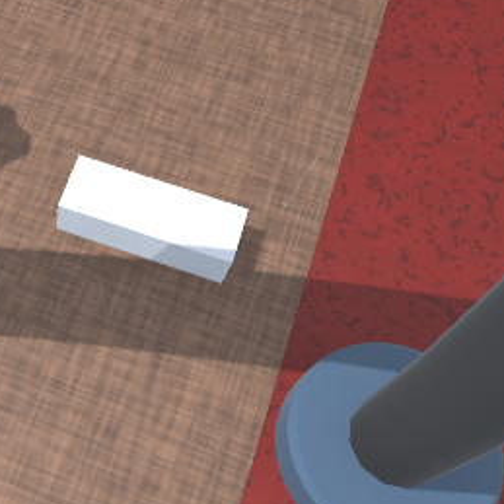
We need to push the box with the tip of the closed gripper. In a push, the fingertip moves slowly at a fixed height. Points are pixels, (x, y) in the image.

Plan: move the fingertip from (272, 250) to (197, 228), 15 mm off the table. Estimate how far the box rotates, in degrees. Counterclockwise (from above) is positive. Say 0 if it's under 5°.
0
